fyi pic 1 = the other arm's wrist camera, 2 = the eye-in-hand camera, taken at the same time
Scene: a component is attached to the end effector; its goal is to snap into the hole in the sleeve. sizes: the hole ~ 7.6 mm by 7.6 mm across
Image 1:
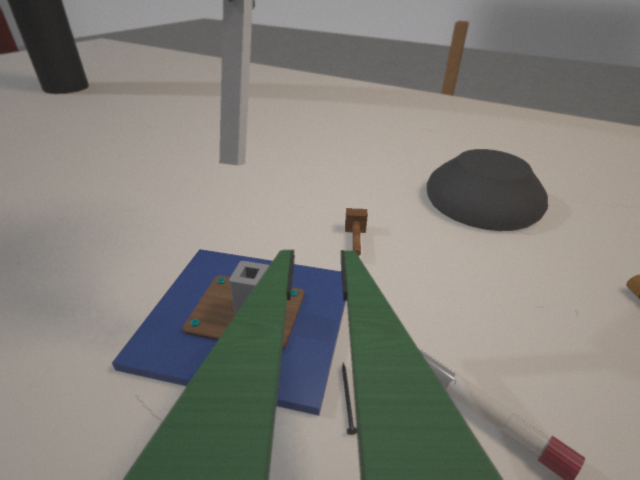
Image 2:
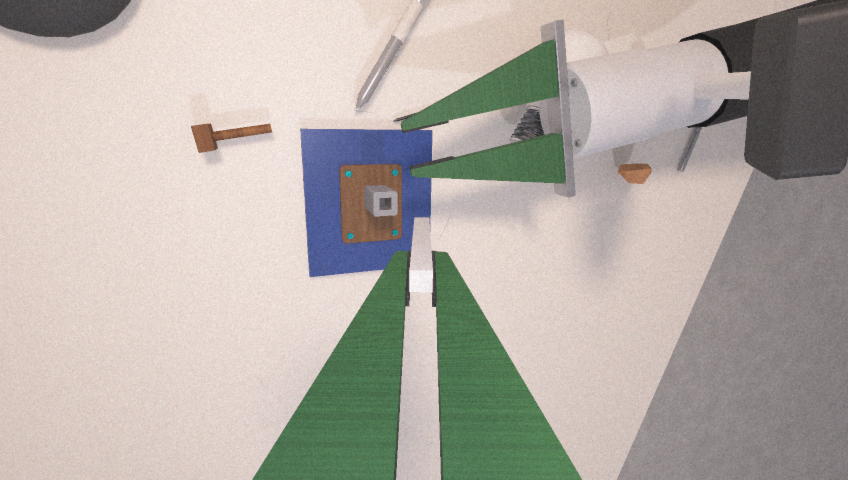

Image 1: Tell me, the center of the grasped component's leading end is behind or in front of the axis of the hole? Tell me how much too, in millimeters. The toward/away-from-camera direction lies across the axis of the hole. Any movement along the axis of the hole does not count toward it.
in front, 2.9 mm
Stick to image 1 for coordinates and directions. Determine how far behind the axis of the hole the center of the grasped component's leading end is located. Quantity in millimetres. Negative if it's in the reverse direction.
-2.9
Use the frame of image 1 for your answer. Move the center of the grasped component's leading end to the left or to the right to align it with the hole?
right
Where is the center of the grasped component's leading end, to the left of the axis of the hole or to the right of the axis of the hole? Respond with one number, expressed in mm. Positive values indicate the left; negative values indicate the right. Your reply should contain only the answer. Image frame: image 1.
1.3
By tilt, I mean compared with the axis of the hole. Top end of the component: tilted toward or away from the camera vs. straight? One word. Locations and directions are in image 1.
away
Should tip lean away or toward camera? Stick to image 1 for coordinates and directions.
away
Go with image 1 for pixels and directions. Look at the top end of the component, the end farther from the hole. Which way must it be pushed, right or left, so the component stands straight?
Left
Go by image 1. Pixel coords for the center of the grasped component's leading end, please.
(232, 163)
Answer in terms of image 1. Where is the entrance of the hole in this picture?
(249, 272)
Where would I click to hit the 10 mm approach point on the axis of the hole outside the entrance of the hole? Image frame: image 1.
(247, 256)
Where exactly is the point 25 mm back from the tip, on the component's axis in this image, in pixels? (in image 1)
(234, 93)
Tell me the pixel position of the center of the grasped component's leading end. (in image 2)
(421, 224)
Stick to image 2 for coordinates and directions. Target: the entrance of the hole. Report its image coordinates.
(385, 203)
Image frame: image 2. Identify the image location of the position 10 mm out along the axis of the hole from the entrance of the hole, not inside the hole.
(389, 207)
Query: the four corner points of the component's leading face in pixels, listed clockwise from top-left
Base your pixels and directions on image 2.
(414, 217), (429, 217), (429, 232), (414, 231)
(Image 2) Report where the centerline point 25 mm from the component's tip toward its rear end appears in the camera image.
(421, 237)
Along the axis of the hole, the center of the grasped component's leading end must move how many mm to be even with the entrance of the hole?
57.9 mm
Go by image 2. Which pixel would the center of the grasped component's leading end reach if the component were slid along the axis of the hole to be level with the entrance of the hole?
(390, 203)
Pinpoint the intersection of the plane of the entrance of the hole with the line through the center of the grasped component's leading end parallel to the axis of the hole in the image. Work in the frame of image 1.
(247, 277)
